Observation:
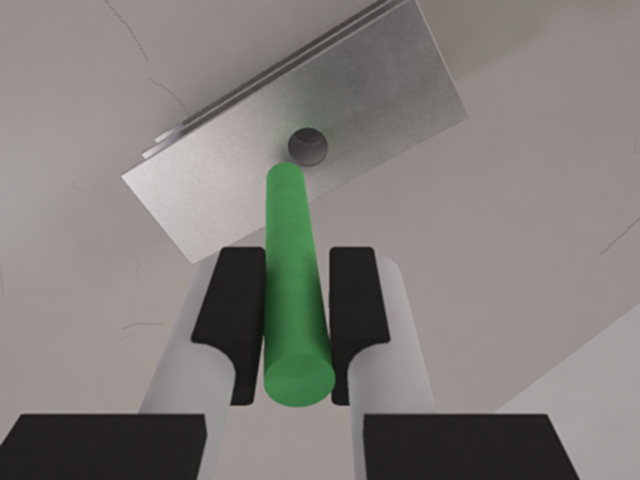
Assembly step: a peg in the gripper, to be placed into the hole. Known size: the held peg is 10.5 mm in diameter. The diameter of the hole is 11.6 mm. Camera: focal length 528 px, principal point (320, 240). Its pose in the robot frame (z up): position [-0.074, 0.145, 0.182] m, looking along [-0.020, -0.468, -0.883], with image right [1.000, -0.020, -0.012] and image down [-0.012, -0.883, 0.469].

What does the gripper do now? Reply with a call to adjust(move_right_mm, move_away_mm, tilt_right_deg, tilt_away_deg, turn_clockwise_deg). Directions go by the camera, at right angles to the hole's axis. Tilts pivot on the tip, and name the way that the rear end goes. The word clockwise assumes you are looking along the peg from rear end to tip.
adjust(4.8, -7.1, -6, 0, 0)
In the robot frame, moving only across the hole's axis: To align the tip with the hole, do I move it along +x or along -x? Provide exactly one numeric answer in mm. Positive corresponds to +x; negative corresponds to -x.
6.0
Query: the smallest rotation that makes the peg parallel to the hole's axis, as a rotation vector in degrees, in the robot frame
[-1, -6, 0]
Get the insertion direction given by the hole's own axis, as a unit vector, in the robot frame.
[0.00, 0.00, -1.00]
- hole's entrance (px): (307, 147)
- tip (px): (285, 180)
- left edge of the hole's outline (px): (287, 144)
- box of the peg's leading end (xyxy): [266, 162, 304, 197]
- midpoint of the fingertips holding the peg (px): (298, 277)
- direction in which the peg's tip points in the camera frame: [-0.08, -0.48, 0.87]
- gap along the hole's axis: 9.3 mm
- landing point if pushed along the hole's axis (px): (287, 168)
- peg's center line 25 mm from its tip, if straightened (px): (277, 220)
